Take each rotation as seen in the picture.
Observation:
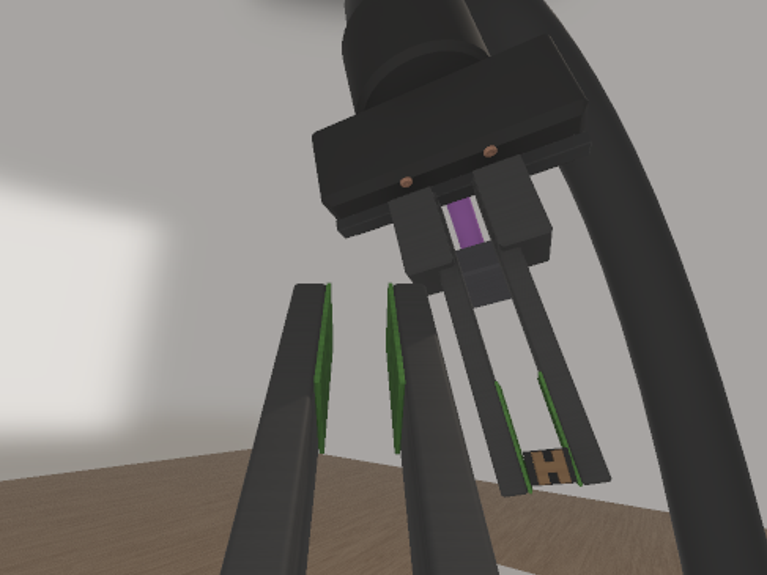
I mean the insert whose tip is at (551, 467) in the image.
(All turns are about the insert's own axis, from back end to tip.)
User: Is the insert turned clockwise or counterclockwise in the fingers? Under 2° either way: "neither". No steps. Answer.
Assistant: Clockwise
